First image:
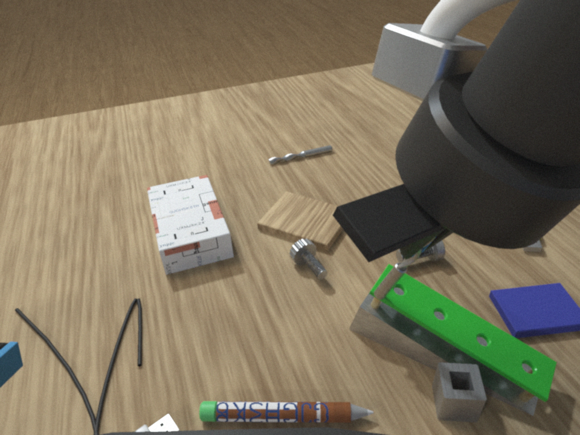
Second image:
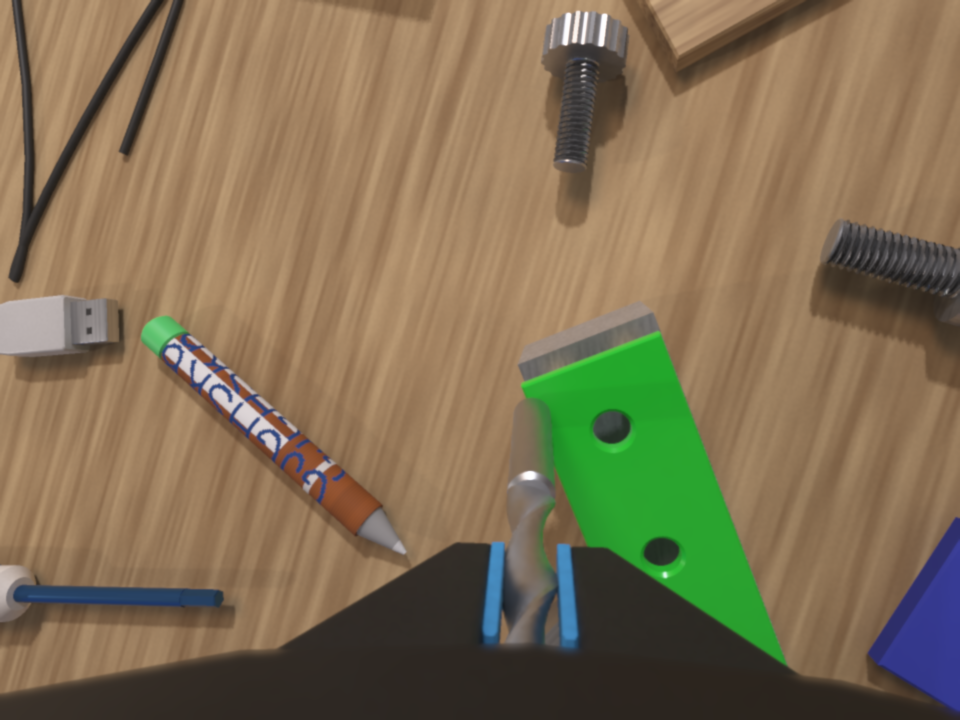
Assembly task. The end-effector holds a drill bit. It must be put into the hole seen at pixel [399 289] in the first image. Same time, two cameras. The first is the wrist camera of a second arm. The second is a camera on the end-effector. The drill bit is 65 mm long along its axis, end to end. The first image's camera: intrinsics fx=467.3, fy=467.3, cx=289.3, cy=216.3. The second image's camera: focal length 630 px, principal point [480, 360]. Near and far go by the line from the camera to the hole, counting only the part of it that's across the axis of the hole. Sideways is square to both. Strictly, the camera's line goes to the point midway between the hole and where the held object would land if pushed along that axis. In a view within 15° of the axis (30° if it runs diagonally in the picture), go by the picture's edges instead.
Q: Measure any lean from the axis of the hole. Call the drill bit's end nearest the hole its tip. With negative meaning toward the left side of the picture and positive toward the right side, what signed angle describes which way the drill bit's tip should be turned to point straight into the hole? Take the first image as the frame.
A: +7°

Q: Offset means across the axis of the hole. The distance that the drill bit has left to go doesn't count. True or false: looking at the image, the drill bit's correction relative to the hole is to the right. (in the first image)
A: True

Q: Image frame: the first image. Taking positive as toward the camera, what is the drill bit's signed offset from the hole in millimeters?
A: +11.7 mm

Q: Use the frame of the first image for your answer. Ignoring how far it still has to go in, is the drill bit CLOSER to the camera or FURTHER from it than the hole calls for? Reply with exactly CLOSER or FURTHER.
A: CLOSER

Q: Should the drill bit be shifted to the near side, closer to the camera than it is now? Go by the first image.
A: No
